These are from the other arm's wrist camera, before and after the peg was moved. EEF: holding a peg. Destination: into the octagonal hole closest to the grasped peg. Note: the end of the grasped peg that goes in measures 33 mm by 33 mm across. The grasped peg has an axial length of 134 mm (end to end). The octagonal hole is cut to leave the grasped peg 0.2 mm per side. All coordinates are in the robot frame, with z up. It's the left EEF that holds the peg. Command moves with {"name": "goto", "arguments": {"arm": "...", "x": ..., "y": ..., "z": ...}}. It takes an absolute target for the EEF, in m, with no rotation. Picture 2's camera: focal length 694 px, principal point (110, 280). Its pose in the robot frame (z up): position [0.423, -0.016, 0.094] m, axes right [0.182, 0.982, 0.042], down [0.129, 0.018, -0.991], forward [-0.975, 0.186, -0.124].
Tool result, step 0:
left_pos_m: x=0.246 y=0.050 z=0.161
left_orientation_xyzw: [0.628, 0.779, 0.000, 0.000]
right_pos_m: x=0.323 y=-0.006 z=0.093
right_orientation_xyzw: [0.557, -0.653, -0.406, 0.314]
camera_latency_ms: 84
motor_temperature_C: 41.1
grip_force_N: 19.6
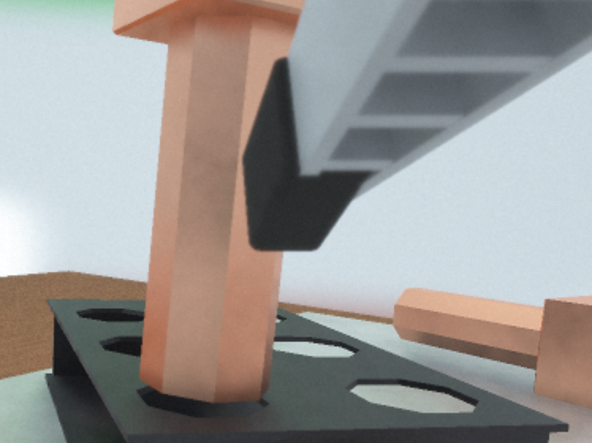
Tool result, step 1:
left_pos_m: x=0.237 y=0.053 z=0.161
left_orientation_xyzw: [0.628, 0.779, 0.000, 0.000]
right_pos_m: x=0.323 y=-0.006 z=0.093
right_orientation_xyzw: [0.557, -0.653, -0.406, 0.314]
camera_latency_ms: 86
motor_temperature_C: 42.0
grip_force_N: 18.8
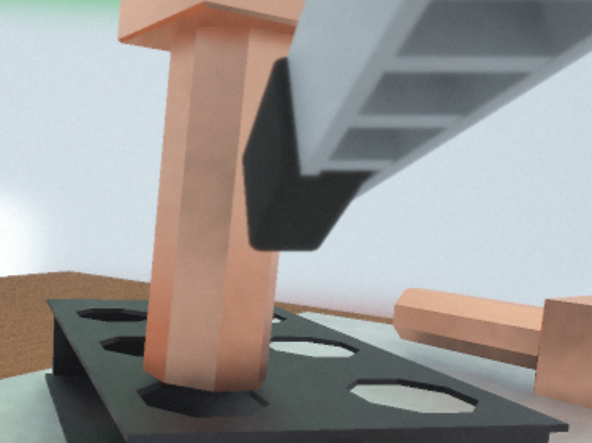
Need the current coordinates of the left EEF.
x=0.237 y=0.053 z=0.161
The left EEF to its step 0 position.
{"name": "goto", "arguments": {"arm": "left", "x": 0.246, "y": 0.050, "z": 0.161}}
